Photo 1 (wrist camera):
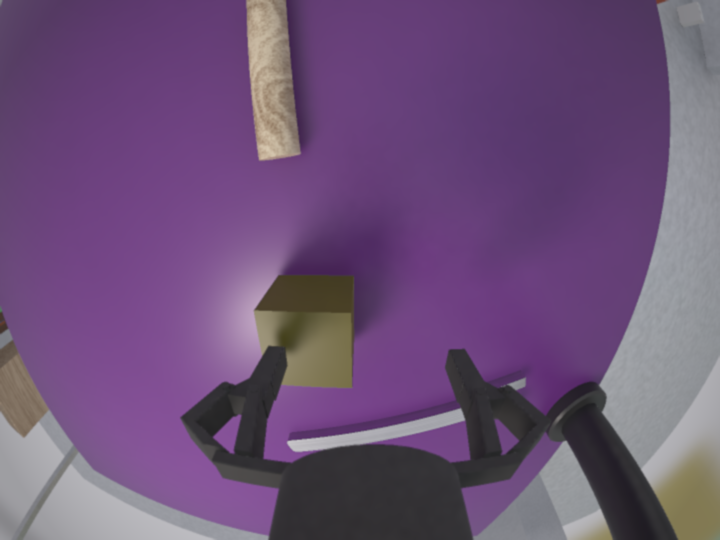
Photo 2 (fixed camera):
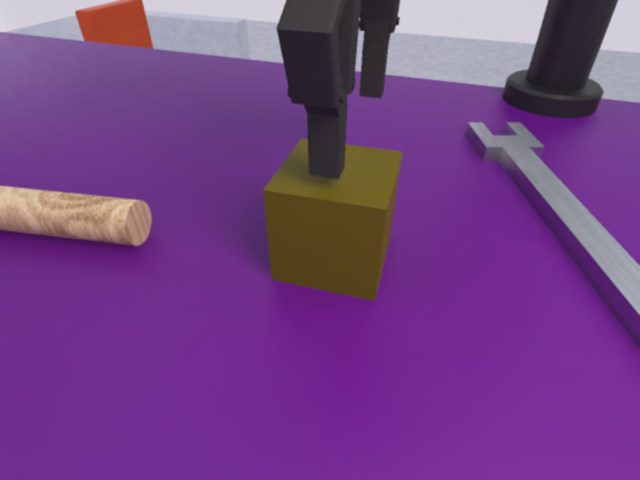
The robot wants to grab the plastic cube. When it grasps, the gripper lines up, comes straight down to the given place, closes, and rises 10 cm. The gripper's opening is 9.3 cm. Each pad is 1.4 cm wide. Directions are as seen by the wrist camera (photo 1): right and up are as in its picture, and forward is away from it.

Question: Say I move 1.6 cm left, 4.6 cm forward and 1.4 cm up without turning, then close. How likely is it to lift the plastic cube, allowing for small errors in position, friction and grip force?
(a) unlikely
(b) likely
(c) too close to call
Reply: c

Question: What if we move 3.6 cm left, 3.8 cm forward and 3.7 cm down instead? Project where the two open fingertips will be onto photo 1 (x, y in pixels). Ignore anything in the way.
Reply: [255, 385] and [380, 392]

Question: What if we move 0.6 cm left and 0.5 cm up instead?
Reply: [276, 348] and [437, 351]

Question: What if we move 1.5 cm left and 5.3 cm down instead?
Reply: [269, 431] and [417, 436]

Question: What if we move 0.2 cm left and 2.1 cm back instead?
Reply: [272, 367] and [453, 370]

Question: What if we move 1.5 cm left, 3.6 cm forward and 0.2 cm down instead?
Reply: [279, 344] and [411, 347]

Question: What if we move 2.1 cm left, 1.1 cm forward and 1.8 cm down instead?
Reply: [260, 375] and [407, 381]

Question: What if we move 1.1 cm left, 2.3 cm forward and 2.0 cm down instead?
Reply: [280, 373] and [419, 377]

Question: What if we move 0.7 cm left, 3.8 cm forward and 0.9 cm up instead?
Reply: [289, 327] and [421, 330]
